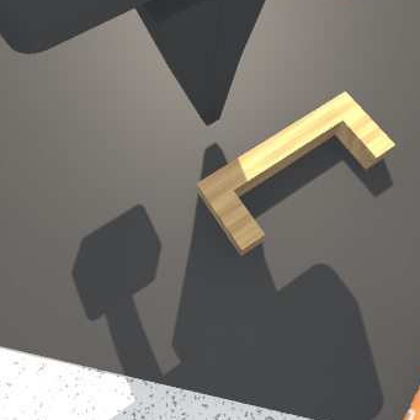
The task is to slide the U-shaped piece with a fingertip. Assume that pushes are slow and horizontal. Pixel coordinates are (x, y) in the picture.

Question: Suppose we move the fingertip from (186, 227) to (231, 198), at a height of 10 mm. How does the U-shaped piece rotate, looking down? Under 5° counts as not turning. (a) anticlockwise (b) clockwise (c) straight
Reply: c
